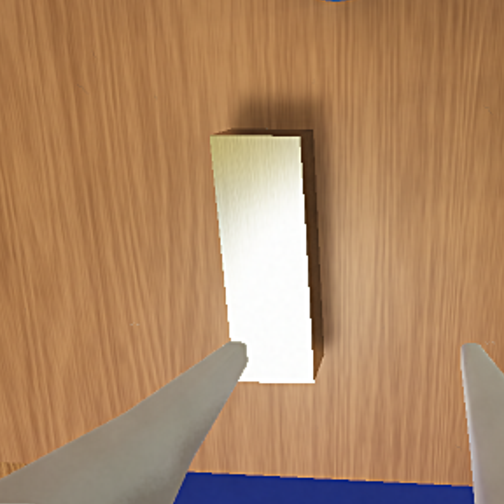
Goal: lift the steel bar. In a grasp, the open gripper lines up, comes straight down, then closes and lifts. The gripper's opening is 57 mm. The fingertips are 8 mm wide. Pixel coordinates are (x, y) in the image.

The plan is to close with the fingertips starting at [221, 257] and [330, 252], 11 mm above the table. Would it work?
Yes
